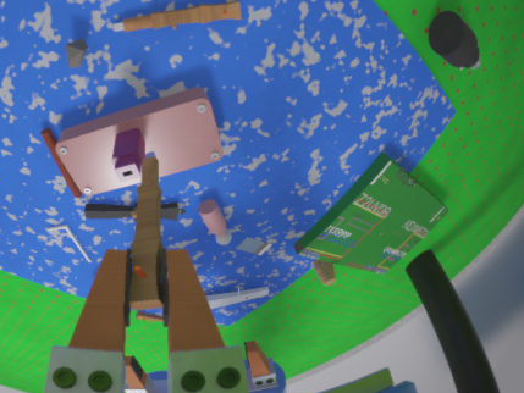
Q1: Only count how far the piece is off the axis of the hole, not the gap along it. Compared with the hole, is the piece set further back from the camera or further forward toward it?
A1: Further forward
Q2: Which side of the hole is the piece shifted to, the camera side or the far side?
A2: The camera side, 20 mm.
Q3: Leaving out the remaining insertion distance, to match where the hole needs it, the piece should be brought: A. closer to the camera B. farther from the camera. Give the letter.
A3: B
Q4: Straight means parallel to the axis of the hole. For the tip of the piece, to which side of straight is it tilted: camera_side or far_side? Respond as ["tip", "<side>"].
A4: ["tip", "camera_side"]
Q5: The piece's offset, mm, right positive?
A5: 10 mm
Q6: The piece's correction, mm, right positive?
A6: -10 mm
